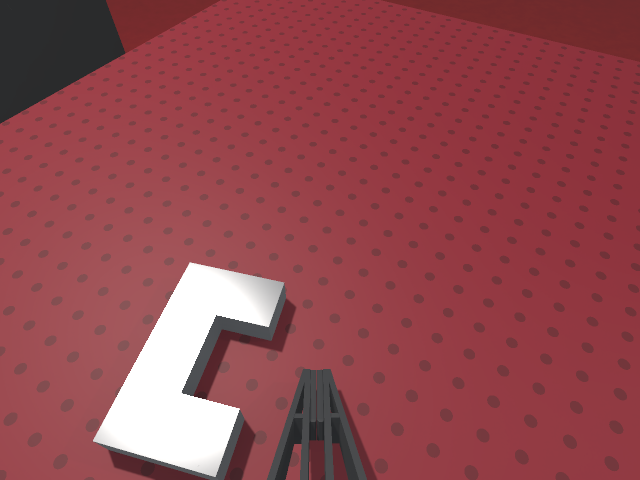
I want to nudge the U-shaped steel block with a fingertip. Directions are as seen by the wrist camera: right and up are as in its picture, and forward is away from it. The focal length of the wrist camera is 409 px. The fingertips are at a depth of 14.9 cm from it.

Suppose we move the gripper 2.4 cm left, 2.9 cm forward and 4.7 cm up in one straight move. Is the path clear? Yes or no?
No
